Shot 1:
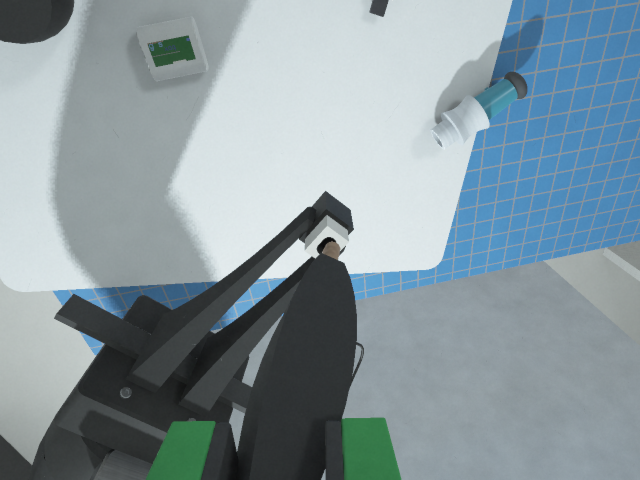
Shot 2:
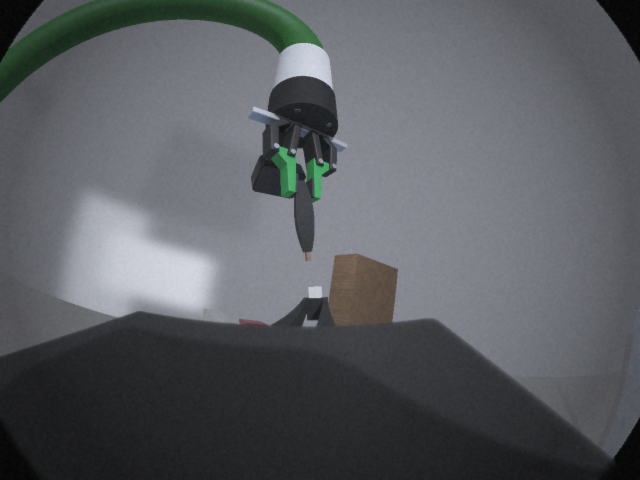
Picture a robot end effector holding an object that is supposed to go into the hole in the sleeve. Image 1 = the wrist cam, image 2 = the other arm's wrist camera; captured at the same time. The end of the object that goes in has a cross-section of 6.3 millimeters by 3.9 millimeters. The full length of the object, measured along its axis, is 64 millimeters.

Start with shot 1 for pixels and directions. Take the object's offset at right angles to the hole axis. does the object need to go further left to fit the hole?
yes
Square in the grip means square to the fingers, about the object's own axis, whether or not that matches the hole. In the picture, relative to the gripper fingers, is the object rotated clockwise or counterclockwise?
It's rotated clockwise.
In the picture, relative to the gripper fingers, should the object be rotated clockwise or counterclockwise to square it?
It should be rotated counterclockwise.
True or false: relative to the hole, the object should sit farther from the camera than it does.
True
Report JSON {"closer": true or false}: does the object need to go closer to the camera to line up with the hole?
{"closer": false}
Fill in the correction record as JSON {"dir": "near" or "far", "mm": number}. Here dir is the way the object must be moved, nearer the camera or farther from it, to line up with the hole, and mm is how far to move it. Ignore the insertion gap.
{"dir": "far", "mm": 10.2}
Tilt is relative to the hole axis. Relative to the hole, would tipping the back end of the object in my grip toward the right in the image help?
Yes
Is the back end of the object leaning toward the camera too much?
No
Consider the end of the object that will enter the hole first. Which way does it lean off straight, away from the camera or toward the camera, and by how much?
Toward the camera, 6°
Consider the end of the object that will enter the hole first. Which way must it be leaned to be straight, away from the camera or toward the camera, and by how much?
Away from the camera, 6°
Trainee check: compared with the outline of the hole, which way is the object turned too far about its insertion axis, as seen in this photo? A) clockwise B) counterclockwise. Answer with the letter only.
B
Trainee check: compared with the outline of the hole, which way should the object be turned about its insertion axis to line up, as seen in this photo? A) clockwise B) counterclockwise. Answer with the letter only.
A
